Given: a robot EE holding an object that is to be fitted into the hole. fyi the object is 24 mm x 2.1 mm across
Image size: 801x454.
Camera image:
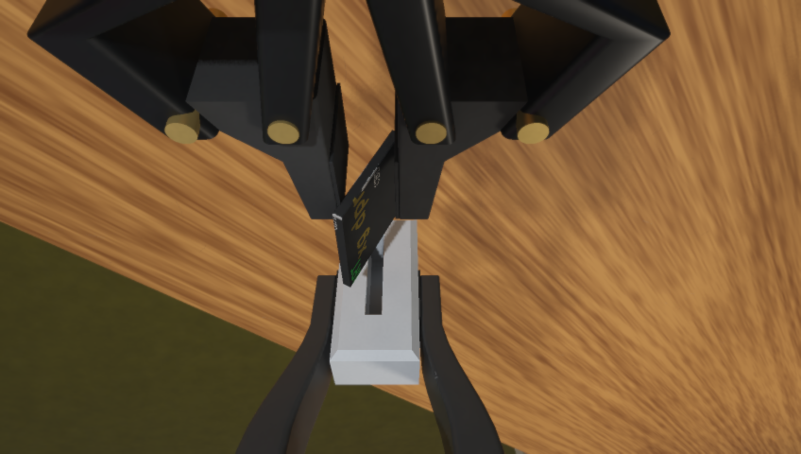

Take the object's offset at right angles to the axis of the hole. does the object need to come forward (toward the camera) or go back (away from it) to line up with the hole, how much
back, 0.9 mm
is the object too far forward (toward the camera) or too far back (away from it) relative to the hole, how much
too far forward, 0.9 mm
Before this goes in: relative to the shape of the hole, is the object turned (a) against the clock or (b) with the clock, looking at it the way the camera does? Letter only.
b
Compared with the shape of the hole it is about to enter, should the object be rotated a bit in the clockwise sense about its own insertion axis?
No
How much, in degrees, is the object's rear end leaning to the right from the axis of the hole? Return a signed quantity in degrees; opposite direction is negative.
1.3
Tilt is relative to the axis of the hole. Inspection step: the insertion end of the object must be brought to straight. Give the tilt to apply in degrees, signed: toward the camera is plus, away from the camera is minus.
9.5°
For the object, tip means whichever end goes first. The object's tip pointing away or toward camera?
away
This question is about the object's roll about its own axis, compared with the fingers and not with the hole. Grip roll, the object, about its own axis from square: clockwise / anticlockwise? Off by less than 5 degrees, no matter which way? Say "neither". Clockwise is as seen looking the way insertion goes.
Clockwise
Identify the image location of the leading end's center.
(371, 247)
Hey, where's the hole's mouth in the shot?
(375, 272)
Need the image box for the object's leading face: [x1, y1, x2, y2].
[343, 211, 396, 287]
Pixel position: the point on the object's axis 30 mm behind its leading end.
(368, 176)
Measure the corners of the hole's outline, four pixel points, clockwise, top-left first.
(369, 235), (384, 235), (381, 314), (365, 314)
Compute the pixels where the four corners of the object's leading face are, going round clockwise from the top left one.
(389, 211), (396, 214), (350, 287), (343, 284)
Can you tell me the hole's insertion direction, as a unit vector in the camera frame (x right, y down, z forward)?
[0.00, 0.64, 0.77]
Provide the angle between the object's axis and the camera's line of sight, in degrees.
28.6 degrees
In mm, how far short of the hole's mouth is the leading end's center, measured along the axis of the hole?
12.1 mm
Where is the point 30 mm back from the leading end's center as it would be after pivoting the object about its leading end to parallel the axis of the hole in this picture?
(363, 159)
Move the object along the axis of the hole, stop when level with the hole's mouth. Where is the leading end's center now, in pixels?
(373, 275)
